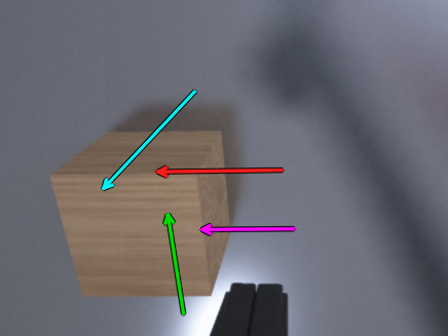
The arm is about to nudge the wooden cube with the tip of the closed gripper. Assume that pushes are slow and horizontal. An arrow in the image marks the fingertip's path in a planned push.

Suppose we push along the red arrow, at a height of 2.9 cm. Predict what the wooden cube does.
It slides, and turns counterclockwise by about 25° (seen from above).
